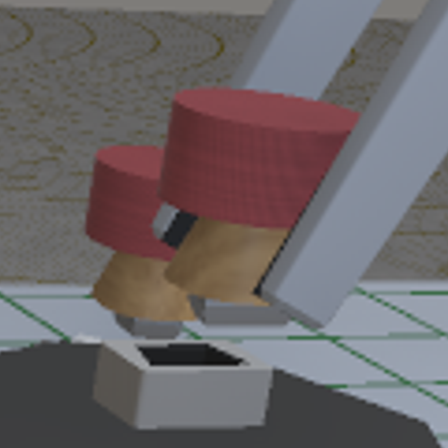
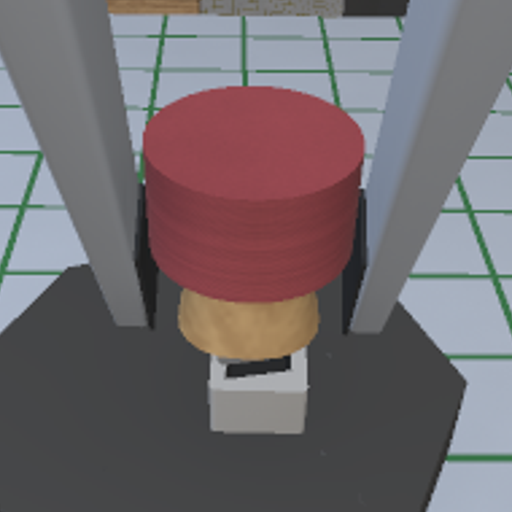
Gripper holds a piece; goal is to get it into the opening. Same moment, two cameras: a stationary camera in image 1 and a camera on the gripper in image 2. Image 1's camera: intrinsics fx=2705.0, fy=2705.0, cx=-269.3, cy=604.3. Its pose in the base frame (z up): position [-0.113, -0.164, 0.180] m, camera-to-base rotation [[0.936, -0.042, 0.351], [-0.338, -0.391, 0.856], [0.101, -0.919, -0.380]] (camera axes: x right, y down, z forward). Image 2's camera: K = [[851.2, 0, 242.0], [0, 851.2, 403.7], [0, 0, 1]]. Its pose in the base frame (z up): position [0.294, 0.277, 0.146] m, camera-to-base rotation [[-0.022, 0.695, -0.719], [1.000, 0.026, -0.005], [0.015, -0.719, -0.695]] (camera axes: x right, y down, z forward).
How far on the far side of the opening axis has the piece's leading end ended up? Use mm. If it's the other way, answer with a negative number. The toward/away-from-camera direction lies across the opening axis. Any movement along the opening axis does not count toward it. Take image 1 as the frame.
2.0

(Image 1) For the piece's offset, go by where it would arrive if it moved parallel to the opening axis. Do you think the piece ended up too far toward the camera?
No

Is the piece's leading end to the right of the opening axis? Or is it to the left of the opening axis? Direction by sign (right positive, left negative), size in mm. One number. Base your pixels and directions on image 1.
7.6

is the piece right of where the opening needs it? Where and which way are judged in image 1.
yes

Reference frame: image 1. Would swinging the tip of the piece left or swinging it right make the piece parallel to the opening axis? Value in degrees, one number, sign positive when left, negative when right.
0
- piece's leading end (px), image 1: [232, 319]
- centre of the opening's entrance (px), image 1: [186, 354]
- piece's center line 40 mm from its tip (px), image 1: [270, 116]
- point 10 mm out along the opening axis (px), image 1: [195, 305]
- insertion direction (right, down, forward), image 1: [-0.10, 0.92, 0.38]
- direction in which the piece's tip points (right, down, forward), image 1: [-0.11, 0.92, 0.37]
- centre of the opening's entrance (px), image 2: [259, 342]
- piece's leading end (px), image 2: [248, 336]
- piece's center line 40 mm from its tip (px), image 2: [253, 145]
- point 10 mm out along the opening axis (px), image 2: [260, 304]
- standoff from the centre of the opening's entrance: 7.9 mm
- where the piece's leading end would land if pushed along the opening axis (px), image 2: [247, 366]
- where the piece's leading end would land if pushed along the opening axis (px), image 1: [226, 358]
